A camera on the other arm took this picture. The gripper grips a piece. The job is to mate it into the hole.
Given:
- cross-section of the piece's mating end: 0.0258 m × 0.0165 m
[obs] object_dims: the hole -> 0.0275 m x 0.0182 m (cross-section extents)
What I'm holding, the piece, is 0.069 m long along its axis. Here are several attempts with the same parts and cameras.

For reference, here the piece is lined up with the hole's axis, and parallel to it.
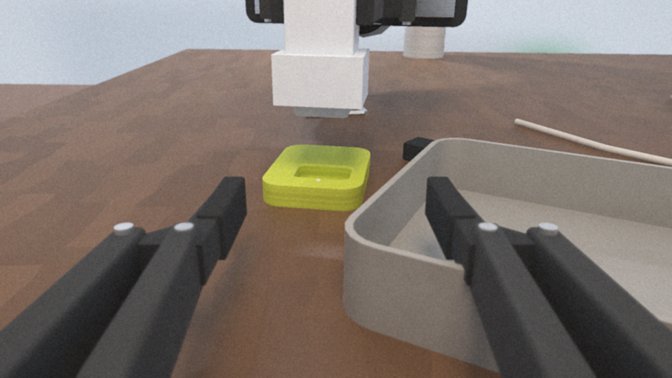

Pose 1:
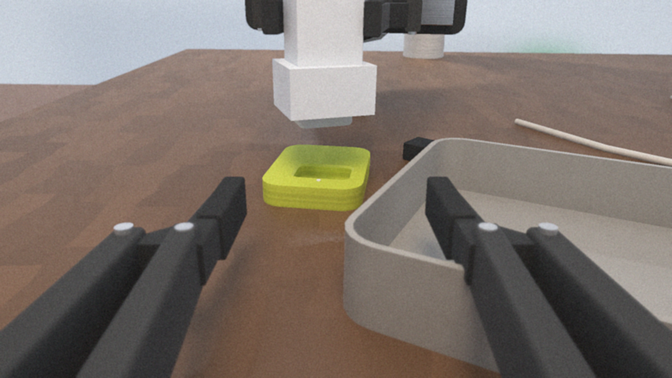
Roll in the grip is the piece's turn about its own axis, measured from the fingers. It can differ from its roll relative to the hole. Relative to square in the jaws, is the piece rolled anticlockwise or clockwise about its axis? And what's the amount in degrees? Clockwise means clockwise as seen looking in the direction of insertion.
27° anticlockwise

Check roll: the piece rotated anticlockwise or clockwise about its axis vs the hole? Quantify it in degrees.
27° anticlockwise

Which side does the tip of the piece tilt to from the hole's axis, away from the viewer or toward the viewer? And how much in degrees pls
0°
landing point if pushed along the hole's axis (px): (322, 171)

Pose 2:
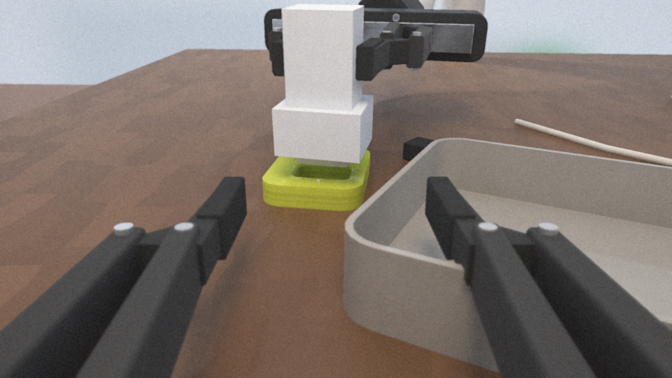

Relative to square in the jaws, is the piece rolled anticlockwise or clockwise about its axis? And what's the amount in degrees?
0°

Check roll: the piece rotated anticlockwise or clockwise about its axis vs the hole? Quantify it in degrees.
5° clockwise

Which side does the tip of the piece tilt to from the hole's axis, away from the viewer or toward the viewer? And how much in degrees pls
3° away
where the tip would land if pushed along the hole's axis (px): (325, 174)

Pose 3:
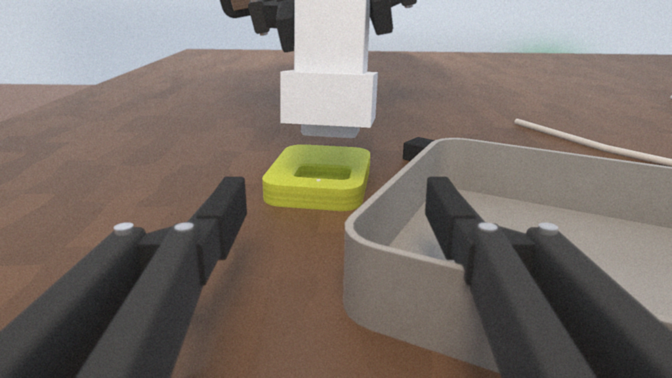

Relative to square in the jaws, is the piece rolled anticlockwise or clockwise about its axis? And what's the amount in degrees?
7° clockwise

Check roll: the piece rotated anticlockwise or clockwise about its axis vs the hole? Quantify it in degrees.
0°

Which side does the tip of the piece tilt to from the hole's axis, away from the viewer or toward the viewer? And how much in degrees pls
7° toward
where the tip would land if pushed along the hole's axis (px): (330, 176)

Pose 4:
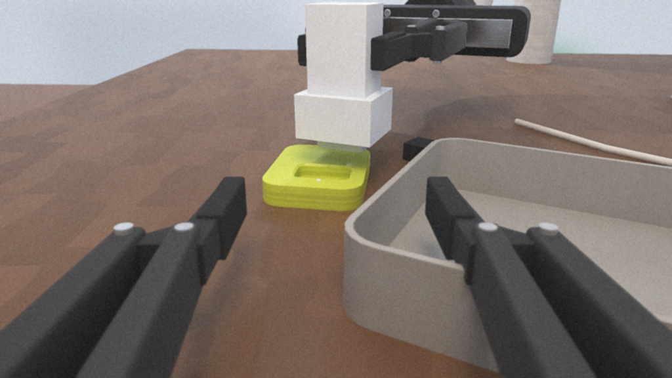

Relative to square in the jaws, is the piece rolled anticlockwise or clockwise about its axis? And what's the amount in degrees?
0°

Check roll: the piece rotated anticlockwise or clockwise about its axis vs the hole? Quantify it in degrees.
15° clockwise

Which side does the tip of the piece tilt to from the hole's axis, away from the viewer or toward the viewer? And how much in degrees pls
1° away
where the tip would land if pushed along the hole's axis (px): (344, 161)

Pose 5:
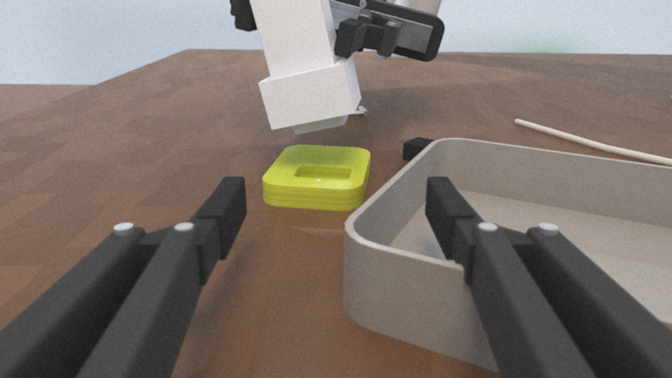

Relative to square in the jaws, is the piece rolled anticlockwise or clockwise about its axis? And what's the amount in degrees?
0°

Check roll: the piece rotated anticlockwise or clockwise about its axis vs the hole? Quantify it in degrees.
0°

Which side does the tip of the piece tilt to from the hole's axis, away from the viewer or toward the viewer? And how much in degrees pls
2° toward
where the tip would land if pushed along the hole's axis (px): (321, 168)

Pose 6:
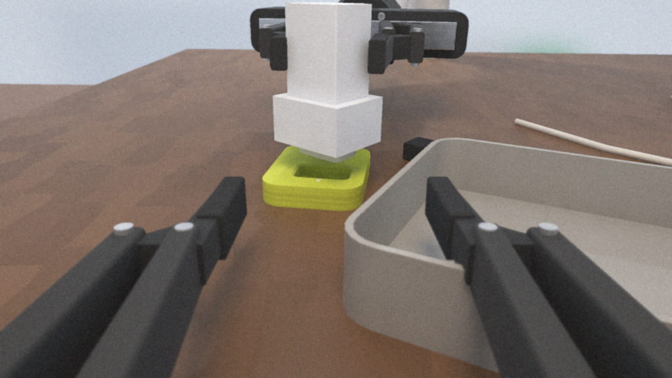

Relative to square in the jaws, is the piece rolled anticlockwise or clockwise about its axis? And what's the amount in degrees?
32° clockwise

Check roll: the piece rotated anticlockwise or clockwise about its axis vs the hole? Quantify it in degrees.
32° clockwise

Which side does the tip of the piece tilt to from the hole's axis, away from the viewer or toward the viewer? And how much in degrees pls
0°
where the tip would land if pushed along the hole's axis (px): (327, 171)

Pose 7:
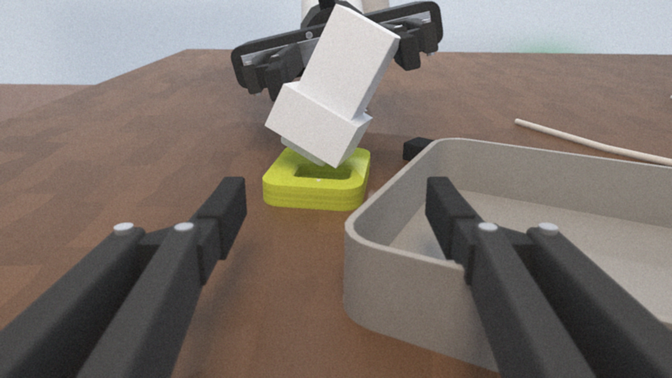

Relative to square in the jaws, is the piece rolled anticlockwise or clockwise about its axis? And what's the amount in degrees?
20° clockwise

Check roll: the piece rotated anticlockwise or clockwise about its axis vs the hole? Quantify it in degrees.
9° clockwise

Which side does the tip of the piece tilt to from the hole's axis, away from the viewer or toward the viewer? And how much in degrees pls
3° away
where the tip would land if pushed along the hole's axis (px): (306, 167)
